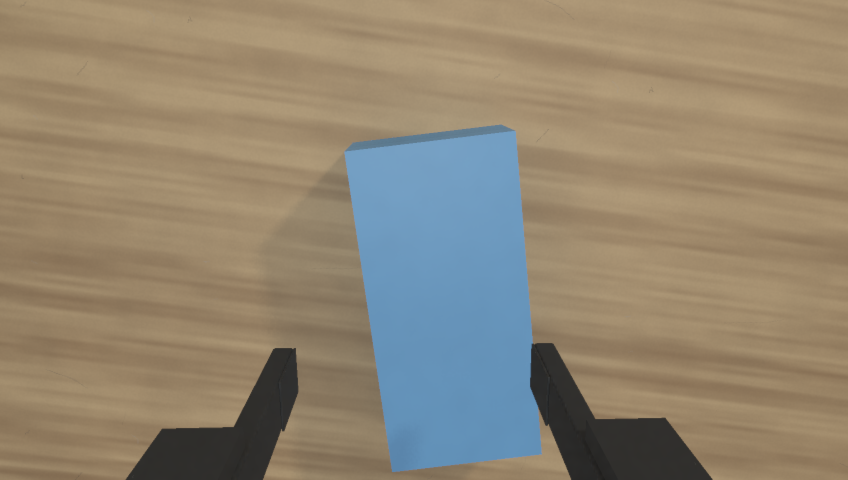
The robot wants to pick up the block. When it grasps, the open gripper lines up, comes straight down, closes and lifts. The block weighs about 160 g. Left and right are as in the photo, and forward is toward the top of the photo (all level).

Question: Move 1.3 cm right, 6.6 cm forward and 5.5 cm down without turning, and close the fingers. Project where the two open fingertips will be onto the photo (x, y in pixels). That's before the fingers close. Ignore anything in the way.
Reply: (354, 115) and (545, 113)

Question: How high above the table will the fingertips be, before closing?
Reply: 0.8 cm

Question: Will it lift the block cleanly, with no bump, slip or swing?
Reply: No.

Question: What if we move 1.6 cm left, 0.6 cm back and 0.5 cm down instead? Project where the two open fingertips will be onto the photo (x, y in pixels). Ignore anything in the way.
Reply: (242, 382) and (469, 377)

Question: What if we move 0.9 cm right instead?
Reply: (331, 369) and (564, 364)
